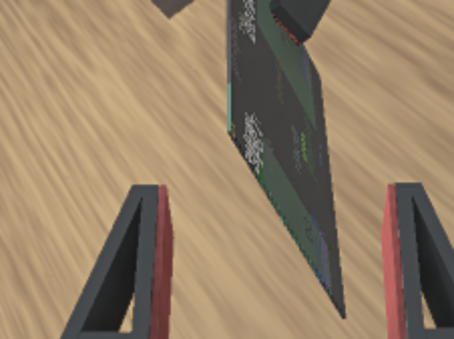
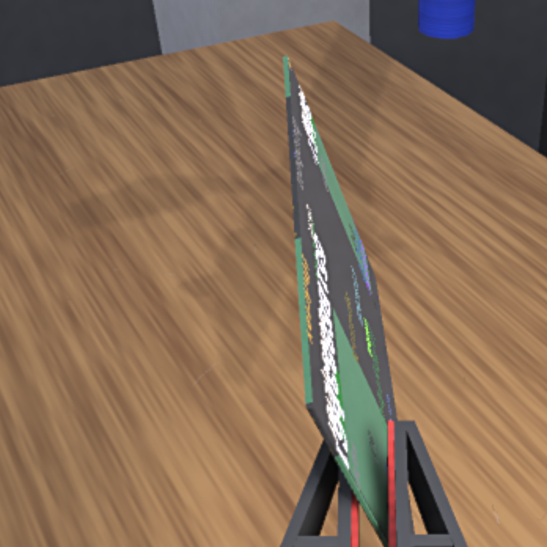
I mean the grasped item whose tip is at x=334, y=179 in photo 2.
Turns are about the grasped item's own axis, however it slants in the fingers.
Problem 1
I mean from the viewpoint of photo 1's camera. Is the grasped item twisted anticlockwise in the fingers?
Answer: no
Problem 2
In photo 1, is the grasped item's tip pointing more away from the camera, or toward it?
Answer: toward
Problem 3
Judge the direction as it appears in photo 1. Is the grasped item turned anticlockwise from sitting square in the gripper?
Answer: no
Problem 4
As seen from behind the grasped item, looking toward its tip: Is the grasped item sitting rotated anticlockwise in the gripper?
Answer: yes
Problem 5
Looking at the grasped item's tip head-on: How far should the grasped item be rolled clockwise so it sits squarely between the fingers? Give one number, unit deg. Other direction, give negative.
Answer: -17
